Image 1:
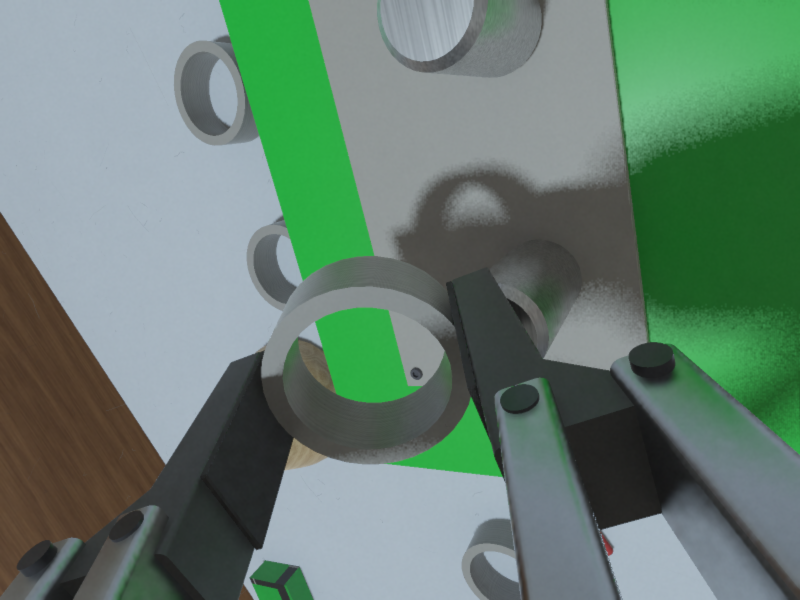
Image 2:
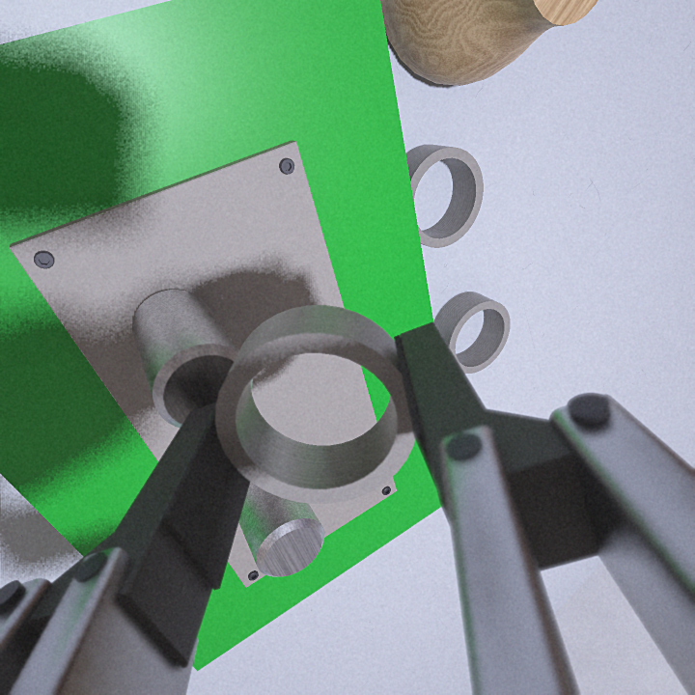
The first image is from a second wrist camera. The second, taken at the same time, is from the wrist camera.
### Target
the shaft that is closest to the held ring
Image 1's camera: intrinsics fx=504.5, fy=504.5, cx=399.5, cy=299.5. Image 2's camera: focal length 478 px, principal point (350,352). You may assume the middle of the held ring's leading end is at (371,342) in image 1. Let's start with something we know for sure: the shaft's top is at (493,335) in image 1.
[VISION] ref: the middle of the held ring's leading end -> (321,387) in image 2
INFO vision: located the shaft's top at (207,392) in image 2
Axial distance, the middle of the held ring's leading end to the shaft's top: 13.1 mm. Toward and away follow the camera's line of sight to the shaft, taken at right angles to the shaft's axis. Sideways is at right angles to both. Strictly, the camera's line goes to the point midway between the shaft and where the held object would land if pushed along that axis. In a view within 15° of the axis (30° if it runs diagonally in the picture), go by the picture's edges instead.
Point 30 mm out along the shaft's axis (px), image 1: (438,402)
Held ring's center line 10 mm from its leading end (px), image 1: (369,366)
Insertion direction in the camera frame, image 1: [0.47, -0.33, 0.82]
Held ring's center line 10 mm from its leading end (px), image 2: (318,410)
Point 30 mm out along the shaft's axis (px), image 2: (244,468)
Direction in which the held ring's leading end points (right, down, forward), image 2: [0.00, -0.42, 0.91]
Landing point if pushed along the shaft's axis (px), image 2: (299,363)
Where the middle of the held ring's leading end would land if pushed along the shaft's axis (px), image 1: (399,320)
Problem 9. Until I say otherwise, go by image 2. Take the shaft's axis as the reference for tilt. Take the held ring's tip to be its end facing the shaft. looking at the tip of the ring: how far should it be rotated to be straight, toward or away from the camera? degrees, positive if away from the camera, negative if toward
-15°
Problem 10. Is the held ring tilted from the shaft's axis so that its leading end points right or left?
Right
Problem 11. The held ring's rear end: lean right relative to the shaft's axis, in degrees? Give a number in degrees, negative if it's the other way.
-24
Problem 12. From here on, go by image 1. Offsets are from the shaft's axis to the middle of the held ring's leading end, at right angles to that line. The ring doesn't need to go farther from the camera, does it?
No, it doesn't.
